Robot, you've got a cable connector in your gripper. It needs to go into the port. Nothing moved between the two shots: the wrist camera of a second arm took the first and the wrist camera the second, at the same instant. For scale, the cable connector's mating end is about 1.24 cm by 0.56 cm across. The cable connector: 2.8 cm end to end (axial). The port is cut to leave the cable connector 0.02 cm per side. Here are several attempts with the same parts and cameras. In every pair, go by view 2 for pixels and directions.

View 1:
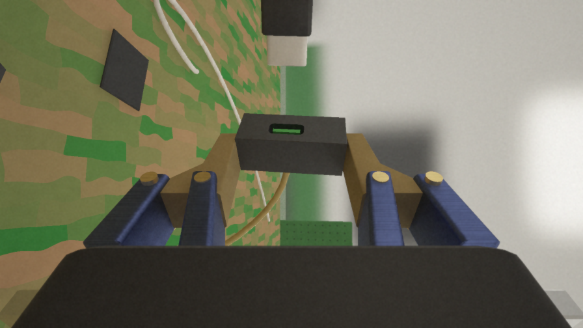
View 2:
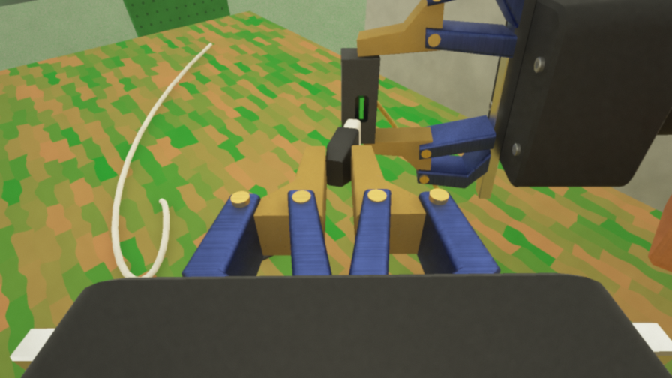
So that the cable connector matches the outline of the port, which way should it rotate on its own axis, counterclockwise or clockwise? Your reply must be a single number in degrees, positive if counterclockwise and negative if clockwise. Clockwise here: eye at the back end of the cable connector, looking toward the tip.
-1
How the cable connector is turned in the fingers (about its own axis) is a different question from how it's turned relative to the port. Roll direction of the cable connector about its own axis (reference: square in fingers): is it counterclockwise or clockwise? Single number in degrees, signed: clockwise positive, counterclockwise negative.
-1
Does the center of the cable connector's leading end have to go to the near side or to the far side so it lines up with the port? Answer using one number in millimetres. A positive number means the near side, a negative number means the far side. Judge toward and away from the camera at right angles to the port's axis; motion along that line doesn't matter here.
-0.8
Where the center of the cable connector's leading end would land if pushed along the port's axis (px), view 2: [351, 109]
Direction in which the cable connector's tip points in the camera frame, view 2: [0.27, -0.60, 0.76]

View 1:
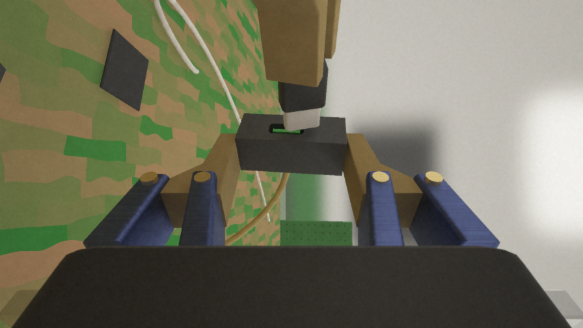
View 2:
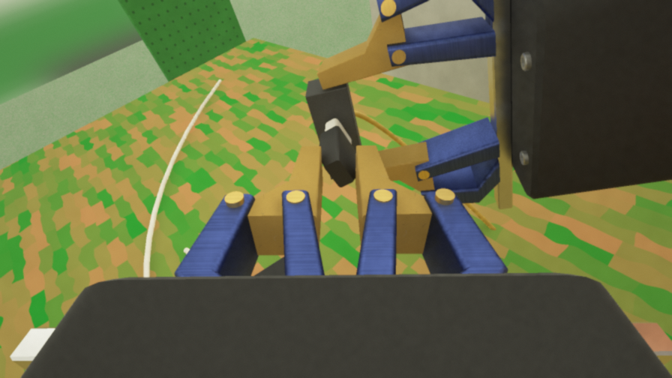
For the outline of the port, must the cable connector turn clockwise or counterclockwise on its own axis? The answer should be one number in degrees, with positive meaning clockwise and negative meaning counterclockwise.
18
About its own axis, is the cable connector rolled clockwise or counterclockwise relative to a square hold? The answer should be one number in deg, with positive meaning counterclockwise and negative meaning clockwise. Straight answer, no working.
31
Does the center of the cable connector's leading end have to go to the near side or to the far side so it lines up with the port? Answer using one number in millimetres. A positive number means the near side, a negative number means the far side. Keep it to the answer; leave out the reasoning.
-5.3
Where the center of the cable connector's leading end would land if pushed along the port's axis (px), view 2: [338, 130]
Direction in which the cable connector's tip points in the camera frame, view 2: [0.00, -0.62, 0.78]

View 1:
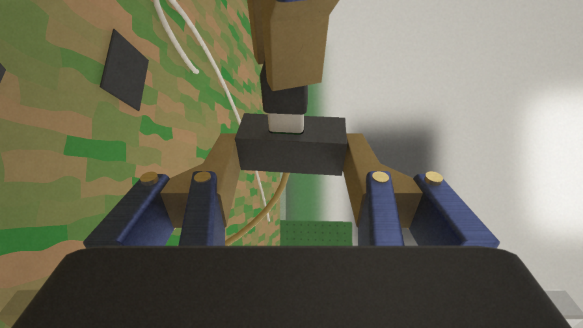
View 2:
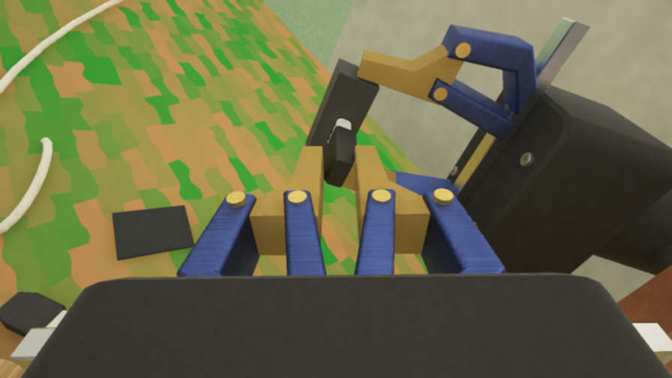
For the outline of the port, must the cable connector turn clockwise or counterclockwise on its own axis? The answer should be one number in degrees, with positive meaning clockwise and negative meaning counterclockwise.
0
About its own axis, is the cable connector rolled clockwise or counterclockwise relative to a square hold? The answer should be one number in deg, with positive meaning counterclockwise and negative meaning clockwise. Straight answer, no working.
-23
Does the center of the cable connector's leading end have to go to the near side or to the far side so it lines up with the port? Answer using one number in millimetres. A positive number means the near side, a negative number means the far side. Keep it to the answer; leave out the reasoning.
0.0
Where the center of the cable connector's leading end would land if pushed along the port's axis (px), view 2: [339, 132]
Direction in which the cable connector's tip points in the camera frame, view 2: [0.01, -0.62, 0.78]

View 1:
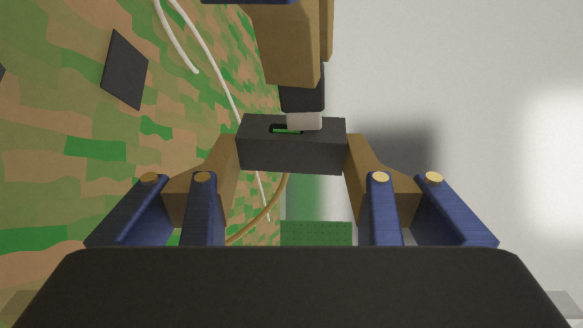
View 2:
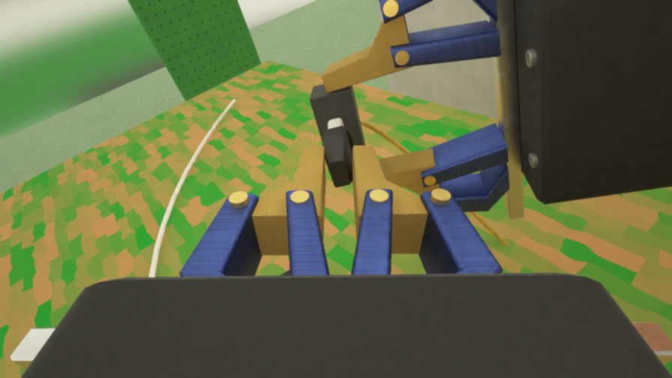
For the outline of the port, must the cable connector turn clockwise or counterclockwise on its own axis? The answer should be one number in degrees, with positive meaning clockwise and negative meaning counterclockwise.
1
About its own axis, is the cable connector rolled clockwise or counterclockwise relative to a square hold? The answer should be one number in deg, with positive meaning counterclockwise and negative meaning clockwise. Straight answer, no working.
15
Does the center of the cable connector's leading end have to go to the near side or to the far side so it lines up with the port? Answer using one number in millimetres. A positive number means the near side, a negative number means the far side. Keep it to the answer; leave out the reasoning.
-5.9
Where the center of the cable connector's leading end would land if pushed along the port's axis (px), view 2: [338, 132]
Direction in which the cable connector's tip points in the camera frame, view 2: [0.00, -0.62, 0.78]

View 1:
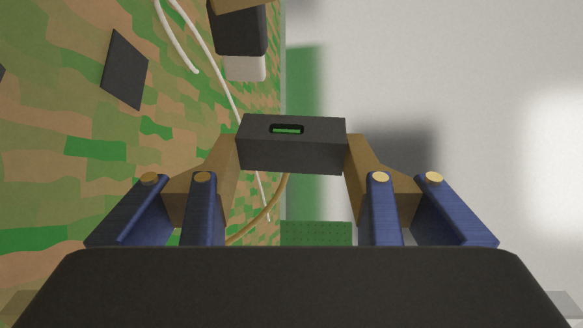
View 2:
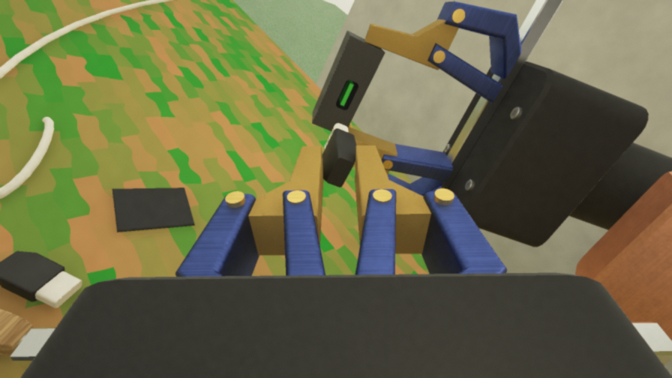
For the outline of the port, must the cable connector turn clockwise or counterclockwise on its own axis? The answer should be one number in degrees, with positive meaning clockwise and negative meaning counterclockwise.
0
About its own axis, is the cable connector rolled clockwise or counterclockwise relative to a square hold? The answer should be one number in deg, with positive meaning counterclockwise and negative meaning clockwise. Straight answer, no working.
-26
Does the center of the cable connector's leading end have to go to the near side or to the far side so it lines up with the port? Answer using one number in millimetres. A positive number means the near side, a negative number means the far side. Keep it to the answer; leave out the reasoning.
9.9
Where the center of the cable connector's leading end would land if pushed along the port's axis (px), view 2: [333, 120]
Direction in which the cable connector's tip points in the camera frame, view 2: [-0.05, -0.54, 0.84]

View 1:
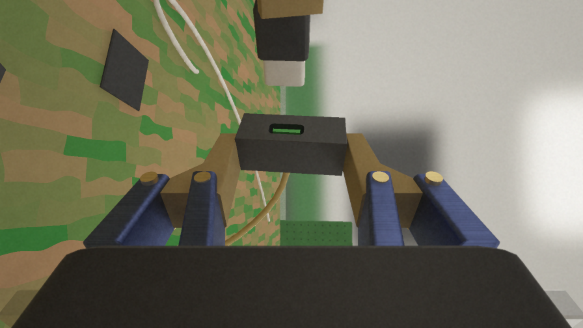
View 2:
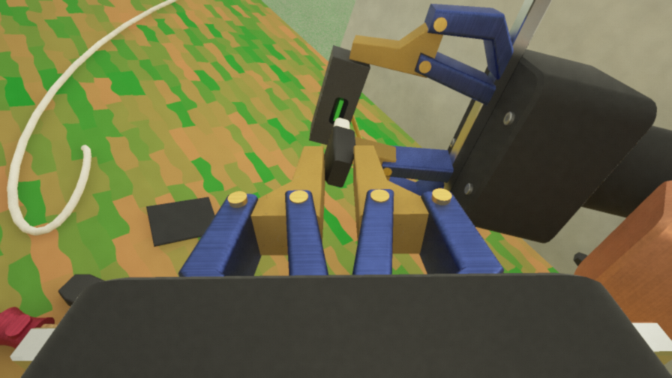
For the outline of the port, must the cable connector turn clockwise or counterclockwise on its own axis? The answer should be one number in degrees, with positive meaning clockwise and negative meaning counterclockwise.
0
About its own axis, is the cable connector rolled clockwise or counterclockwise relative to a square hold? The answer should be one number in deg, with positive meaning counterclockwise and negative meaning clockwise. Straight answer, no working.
-18
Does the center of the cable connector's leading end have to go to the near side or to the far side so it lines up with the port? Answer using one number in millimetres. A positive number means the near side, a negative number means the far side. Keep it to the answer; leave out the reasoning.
0.0
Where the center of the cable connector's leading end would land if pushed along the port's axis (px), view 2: [338, 111]
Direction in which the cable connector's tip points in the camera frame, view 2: [0.00, -0.62, 0.78]
